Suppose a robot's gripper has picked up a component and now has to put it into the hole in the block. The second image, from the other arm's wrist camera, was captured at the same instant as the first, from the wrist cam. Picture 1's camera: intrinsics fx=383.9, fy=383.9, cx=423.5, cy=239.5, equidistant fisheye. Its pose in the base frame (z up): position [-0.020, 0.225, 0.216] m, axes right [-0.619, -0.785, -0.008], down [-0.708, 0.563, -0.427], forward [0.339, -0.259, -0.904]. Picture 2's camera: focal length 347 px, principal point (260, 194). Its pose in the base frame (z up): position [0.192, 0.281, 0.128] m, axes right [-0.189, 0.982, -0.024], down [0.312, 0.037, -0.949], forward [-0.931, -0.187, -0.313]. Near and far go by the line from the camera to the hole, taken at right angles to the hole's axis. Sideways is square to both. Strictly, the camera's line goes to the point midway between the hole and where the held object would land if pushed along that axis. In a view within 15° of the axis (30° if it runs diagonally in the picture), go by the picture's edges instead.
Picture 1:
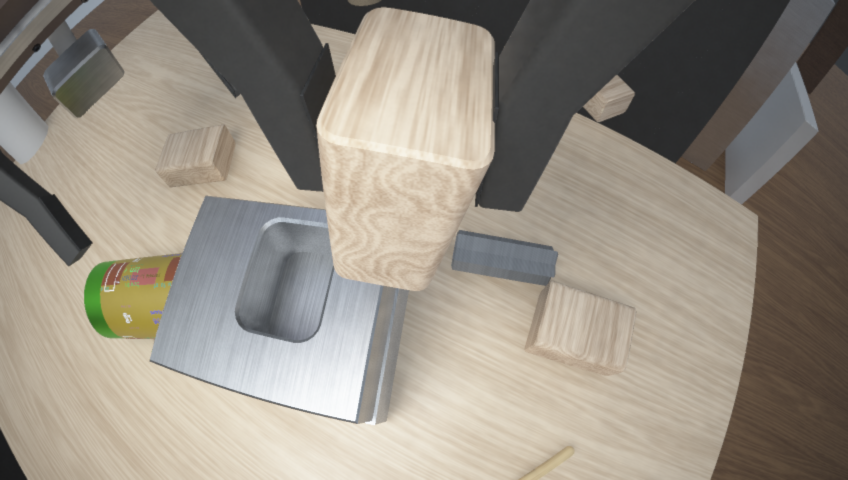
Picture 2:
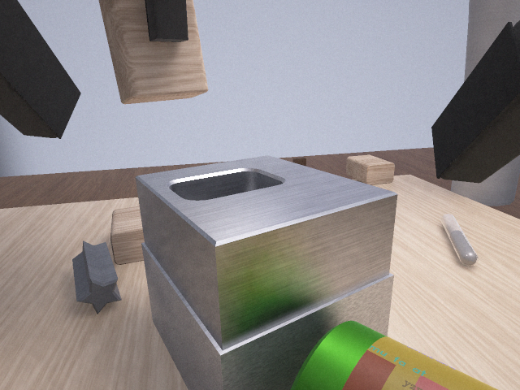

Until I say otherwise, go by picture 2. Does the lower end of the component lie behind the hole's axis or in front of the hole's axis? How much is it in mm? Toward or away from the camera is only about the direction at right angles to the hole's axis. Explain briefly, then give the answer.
Picture 2: bottom at (165, 97), hole at (226, 181)
Picture 1: bottom at (391, 222), hole at (286, 276)
Let g be the gap along the axis, d the offset away from picture 2's camera, and s the offset to the right in picture 2
s ≈ -24.6 mm
In picture 2 it looks 43.0 mm out along the axis: 0.96 g + 0.27 d + 0.02 s = 43.0
In picture 1 it looks -9.4 mm out along the axis: 0.48 g - 0.86 d - 0.18 s = -9.4
Solving: g = 35.2 mm, d = 35.8 mm
Answer: Behind, 35.8 mm
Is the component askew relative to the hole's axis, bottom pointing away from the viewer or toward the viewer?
Toward
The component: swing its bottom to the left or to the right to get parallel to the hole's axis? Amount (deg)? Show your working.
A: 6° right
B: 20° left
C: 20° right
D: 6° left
Bottom at (165, 97)
20 mm back along its center line: (157, 55)
If it were straight, that would be at (160, 54)
The difference has a component of 4.2 px to the left
At about 2.15 px/mm, that's 4.2 / 2.15 = 2.0 mm
Its tail end leans asin(2.0 / 20) = 6° that way, so its bottom points to the right
Answer: D
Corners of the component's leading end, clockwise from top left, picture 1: (362, 163), (440, 178), (426, 291), (334, 274)
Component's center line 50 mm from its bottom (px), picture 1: (416, 85)
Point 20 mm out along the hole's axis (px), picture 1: (267, 255)
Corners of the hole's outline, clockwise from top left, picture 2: (164, 182), (250, 167), (289, 181), (191, 202)
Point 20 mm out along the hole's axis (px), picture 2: (223, 136)
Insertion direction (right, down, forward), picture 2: [0.02, 0.95, 0.31]
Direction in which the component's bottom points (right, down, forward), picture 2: [0.15, 0.97, 0.20]
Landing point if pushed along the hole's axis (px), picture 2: (172, 167)
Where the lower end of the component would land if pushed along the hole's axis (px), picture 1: (399, 267)
